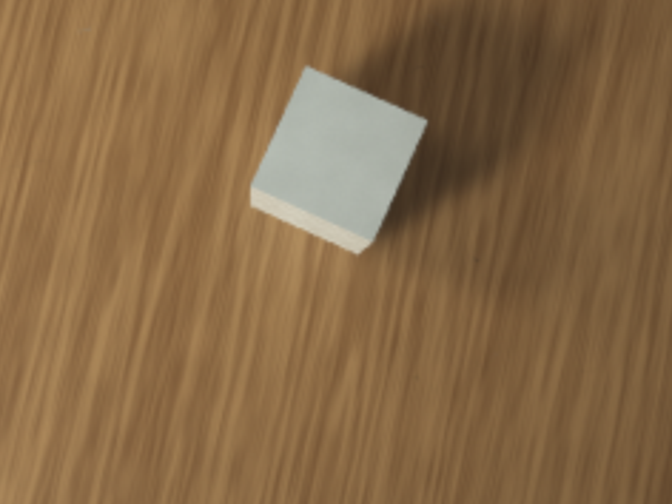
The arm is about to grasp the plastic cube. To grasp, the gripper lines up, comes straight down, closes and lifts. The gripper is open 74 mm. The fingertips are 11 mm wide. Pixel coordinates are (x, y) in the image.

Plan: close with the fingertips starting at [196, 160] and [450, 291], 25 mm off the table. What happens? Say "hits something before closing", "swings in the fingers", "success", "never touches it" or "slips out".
success
